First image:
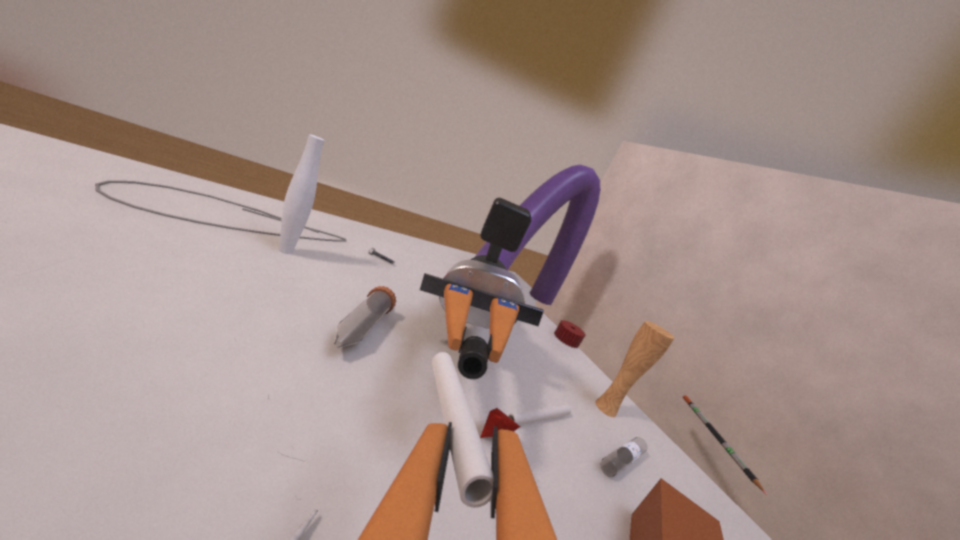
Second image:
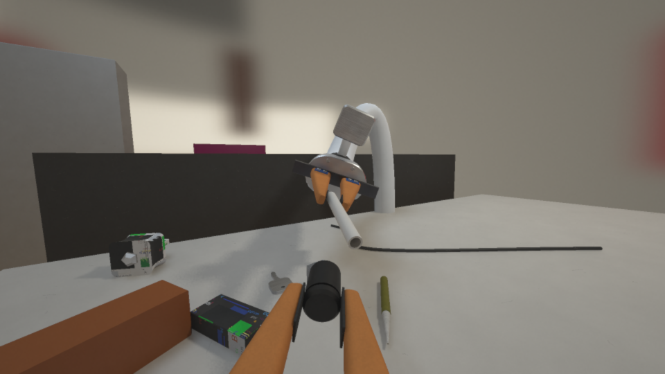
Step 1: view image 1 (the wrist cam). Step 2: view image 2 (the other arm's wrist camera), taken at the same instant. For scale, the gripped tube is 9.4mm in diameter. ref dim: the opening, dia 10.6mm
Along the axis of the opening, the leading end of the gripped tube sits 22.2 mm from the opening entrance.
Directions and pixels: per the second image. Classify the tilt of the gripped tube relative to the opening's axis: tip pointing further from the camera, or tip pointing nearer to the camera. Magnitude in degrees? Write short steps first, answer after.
Tip at (355, 242)
50 mm back along its center line: (337, 208)
If it were straight, that would be at (351, 214)
The difference has a component of 7.5 px nearer to the camera
At about 1.16 px/mm, that's 7.5 / 1.16 = 6.5 mm
Its rear end leans asin(6.5 / 50) = 7° that way, so its tip points further from the camera
Final answer: further, 7°

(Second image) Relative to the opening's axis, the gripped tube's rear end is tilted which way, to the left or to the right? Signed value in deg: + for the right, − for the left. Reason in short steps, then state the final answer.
Tip at (355, 242)
50 mm back along its center line: (337, 208)
If it were straight, that would be at (351, 214)
The difference has a component of 14.6 px to the left
At about 1.22 px/mm, that's 14.6 / 1.22 = 12.0 mm
Its rear end leans asin(12.0 / 50) = 14° that way, so its tip points to the right
Final answer: -14

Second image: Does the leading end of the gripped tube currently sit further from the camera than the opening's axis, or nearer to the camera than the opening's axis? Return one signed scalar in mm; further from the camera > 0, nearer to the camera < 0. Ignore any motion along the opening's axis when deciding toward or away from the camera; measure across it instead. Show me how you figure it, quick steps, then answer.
The second image: tip at (355, 242), opening at (325, 274)
The first image: tip at (441, 361), opening at (472, 366)
Let g be the gap along the axis, d the offset away from the second image's camera, and s the offset to the right in the second image
s ≈ 17.2 mm
In the second image it looks 19.6 mm out along the axis: 0.56 g - 0.82 d + 0.1 s = 19.6
In the first image it looks 0.0 mm out along the axis: 0.45 g + 0.85 d - 0.25 s = 0.0
Solving: g = 22.2 mm, d = -6.7 mm
Final answer: -6.7

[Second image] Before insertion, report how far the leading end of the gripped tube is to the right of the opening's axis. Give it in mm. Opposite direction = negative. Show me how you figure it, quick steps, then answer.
Tip at (355, 242), opening at (325, 274)
Gap along the axis ≈ 22.2 mm
Pushed straight in, it lands at (358, 262)
Its miss has a component of 33.1 px to the right
Scale that way ≈ 1.93 px/mm
Offset = 33.1 / 1.93 = 17.2 mm
Final answer: +17.2
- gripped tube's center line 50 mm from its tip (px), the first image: (460, 427)
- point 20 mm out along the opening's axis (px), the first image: (469, 385)
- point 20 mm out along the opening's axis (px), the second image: (327, 254)
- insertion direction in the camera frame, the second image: [-0.04, 0.21, -0.98]
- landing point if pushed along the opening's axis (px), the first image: (448, 342)
